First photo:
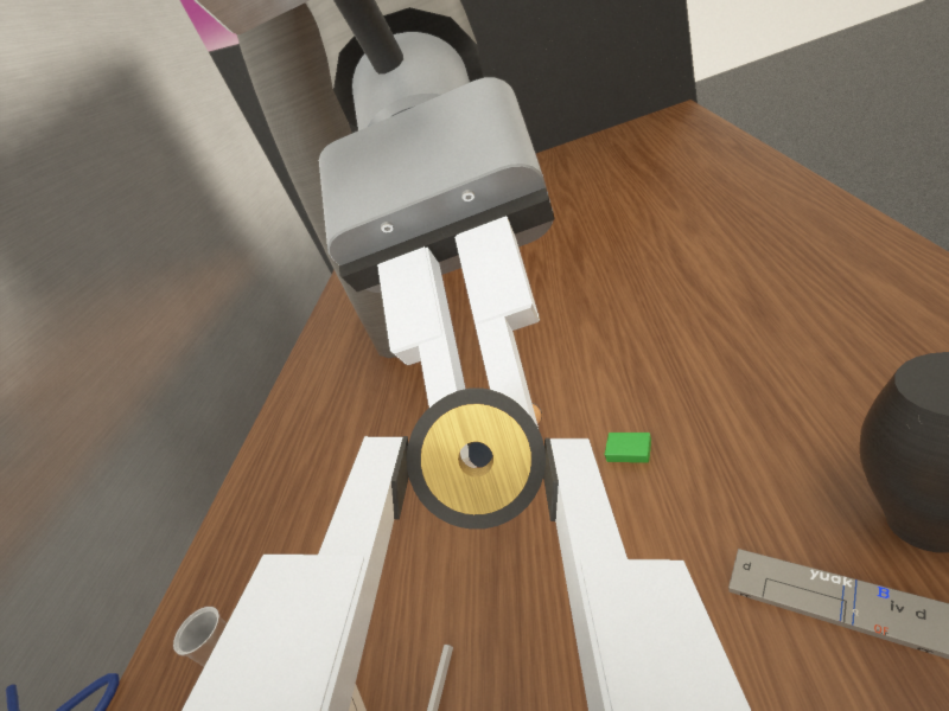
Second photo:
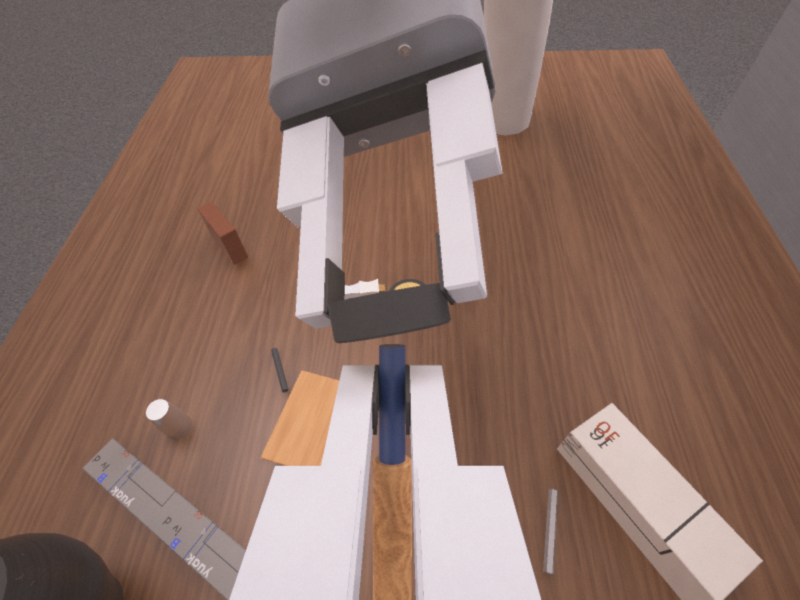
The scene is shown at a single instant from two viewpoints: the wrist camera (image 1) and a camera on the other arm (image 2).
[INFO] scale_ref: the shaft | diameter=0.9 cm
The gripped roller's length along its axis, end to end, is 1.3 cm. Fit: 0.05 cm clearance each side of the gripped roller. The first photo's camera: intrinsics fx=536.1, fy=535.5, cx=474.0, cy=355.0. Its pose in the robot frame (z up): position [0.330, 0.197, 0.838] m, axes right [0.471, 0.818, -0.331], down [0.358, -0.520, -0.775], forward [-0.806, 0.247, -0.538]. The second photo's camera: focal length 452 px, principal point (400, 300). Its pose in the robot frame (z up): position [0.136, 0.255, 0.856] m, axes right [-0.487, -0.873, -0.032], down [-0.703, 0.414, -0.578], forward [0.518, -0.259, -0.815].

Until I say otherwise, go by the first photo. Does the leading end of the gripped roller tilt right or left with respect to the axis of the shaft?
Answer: left
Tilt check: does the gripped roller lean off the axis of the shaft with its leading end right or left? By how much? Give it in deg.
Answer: left, 11°
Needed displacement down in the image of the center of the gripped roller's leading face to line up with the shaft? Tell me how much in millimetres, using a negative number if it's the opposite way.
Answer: +1.3
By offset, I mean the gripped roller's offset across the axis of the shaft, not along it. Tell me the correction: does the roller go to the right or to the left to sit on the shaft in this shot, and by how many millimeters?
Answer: To the right, 0.8 millimeters
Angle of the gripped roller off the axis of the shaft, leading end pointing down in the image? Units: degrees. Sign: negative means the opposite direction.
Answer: 0
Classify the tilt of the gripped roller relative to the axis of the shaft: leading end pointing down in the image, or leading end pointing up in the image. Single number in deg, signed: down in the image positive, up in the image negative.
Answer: 0
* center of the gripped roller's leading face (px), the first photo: (476, 451)
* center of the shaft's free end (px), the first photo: (482, 453)
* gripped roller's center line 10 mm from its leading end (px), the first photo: (476, 457)
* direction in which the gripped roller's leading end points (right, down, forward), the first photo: [0.02, 0.02, 1.00]
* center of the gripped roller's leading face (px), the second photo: (393, 332)
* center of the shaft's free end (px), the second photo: (392, 345)
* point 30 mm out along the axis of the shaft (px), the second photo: (392, 257)
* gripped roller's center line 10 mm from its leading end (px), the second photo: (387, 302)
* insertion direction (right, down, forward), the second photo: [0.00, 1.00, 0.04]
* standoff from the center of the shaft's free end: 4.8 mm
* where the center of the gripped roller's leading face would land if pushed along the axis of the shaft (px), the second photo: (393, 346)
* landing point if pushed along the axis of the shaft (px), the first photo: (479, 449)
